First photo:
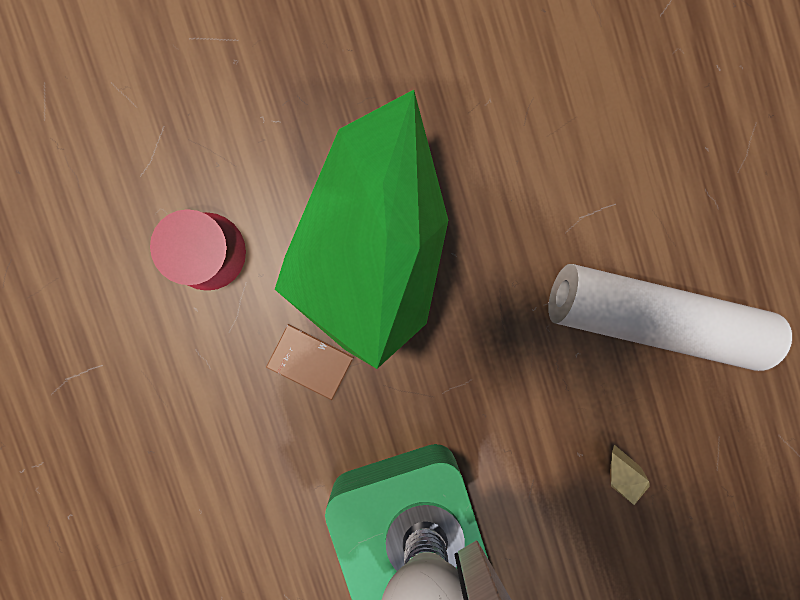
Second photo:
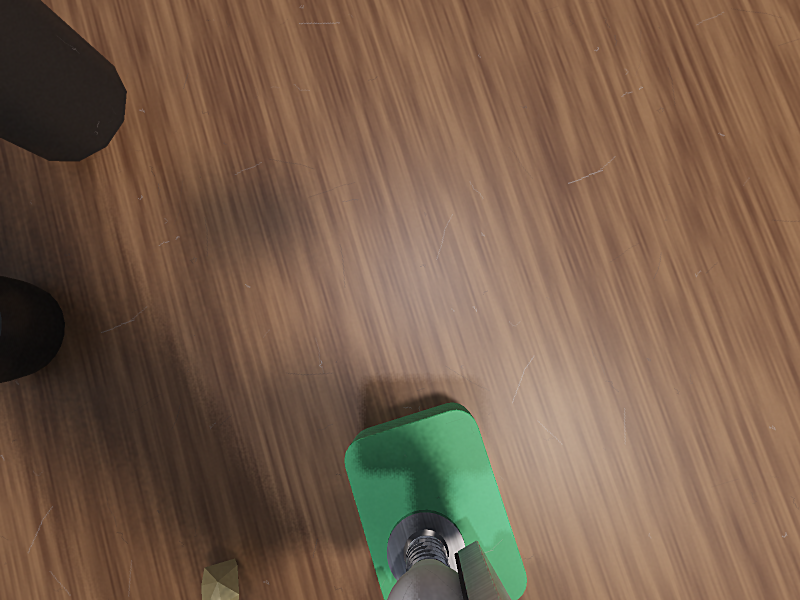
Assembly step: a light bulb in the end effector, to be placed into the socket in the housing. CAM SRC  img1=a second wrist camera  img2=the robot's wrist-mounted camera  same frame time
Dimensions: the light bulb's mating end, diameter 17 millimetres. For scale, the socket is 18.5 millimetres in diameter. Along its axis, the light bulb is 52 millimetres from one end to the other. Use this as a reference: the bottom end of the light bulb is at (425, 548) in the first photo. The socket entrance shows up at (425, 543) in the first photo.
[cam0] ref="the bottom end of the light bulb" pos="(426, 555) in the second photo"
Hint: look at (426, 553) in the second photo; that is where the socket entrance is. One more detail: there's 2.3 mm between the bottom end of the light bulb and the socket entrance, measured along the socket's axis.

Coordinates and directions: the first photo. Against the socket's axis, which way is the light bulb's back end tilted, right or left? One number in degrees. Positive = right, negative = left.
-2

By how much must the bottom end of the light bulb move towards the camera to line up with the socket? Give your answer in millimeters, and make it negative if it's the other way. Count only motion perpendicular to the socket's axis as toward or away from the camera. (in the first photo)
0.3

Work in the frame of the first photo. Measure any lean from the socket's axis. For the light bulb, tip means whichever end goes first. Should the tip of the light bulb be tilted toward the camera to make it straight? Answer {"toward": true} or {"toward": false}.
{"toward": true}
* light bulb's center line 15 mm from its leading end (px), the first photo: (426, 572)
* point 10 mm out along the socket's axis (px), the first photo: (427, 560)
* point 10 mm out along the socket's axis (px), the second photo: (426, 567)
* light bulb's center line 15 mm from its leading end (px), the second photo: (428, 579)
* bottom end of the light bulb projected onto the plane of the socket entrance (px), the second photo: (426, 552)
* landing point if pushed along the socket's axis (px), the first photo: (424, 544)
